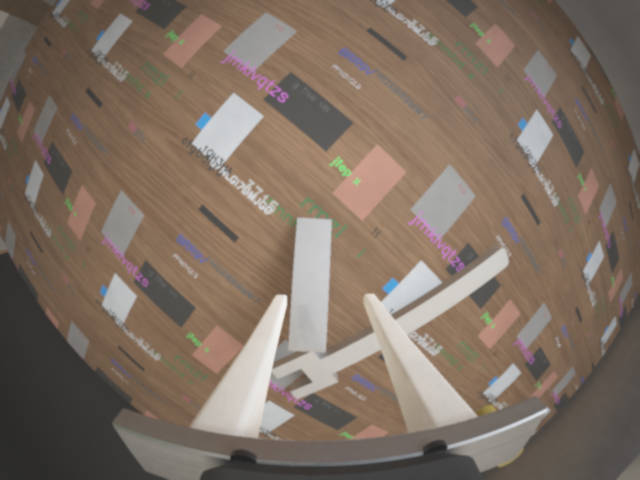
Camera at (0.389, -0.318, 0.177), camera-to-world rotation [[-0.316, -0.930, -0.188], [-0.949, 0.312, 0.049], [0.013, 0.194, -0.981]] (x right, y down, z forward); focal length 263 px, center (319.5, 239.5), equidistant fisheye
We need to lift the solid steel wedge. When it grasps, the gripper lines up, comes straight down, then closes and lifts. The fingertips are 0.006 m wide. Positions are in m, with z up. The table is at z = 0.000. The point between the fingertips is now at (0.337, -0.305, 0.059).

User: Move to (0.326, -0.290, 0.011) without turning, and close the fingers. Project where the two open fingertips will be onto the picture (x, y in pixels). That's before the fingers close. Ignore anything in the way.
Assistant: (279, 291) and (335, 291)

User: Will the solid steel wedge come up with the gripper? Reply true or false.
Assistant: true

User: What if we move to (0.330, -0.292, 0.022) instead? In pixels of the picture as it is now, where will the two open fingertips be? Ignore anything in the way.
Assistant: (277, 292) and (337, 292)

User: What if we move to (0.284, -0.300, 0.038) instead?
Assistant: (312, 359) and (370, 357)

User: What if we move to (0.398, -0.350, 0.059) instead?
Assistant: (336, 147) and (416, 150)

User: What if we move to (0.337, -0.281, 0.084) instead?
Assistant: (228, 337) and (317, 340)
